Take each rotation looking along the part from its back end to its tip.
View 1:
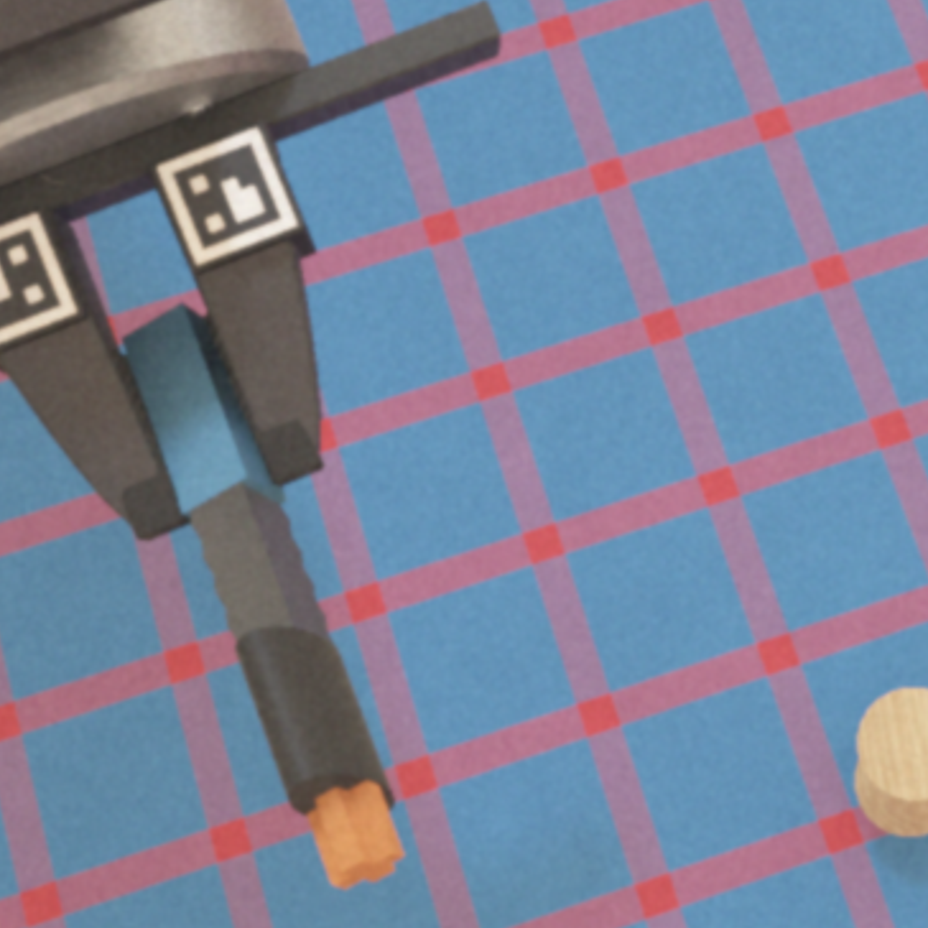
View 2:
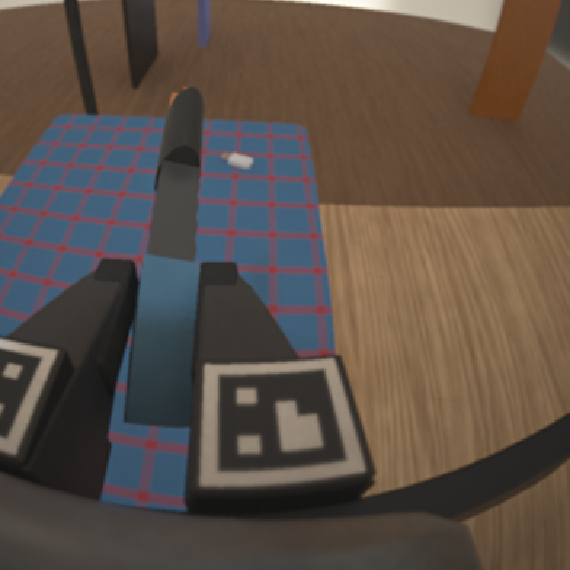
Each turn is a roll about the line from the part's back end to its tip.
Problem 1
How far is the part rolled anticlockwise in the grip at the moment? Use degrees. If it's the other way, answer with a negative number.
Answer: -16
